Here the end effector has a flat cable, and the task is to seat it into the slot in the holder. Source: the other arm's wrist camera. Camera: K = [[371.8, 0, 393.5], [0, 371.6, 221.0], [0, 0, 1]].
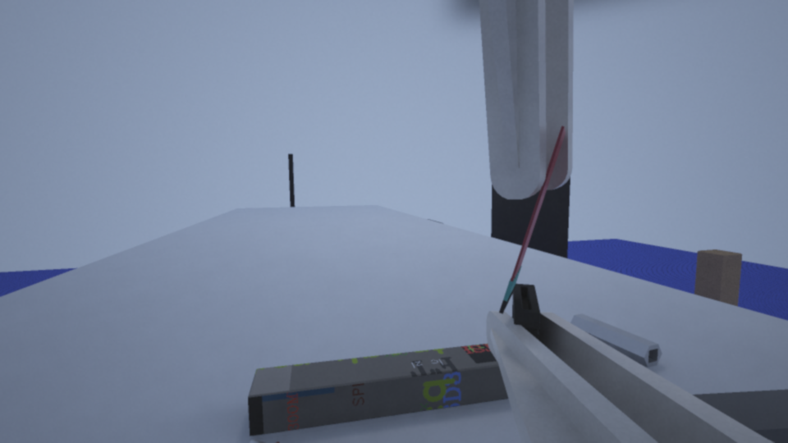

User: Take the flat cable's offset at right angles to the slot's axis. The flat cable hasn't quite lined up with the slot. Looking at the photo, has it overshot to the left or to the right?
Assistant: It has overshot to the left.
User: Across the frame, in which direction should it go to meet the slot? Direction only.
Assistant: right
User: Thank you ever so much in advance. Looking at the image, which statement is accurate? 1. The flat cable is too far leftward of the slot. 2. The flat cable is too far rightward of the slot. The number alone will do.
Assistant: 1
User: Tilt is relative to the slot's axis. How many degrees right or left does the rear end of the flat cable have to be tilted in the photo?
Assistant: 15° left.
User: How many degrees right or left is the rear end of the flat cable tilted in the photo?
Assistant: 15° right.
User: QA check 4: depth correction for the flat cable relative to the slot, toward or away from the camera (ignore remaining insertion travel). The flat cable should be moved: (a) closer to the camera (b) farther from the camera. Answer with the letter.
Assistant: b
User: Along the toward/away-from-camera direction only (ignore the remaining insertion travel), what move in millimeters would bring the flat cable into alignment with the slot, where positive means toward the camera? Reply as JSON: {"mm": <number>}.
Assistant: {"mm": -9.5}
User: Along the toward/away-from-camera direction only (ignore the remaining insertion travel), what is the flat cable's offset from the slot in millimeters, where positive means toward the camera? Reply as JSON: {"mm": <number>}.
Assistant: {"mm": 9.5}
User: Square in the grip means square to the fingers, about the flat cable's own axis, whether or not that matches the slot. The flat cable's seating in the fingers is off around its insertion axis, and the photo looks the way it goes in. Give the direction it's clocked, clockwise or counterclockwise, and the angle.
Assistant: counterclockwise, 13°
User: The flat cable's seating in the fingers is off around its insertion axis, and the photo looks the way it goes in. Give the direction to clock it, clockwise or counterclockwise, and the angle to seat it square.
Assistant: clockwise, 13°
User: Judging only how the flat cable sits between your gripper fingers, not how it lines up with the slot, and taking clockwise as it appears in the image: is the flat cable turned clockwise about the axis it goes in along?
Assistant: No
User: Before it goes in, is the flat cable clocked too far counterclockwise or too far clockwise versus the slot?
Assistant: clockwise
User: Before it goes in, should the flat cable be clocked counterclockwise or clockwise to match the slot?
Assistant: counterclockwise
